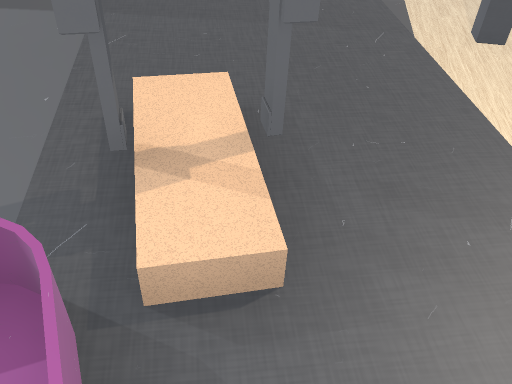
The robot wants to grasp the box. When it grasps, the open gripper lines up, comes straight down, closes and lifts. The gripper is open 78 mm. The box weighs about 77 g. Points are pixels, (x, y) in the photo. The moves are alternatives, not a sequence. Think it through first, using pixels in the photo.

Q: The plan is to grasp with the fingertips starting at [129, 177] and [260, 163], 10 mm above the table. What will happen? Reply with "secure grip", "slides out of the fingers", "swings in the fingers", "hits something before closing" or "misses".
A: Way in: clear.
The fingers overlap it by 17 mm from their tips.
Width at the pads: 70 mm
Once gripped, the pads press on it about 10° from head-on.
Weight: about 77 g
Center of mass: [194, 163], 2 mm horizontally from the middle of where it's gripped
The pads can hold that.
Answer: secure grip

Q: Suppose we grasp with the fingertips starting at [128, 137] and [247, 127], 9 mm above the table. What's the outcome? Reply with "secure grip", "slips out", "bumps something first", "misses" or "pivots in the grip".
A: Way in: clear.
The fingers overlap it by 18 mm from their tips.
Width at the pads: 69 mm
Once gripped, the pads press on it about 10° from head-on.
Weight: about 77 g
Center of mass: [194, 163], 40 mm horizontally from the middle of where it's gripped
The pads can hold that.
Answer: secure grip

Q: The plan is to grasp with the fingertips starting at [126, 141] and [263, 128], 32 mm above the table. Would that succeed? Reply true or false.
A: Way in: clear.
Between the pads: nothing. They close 5 mm short of it.
Answer: false
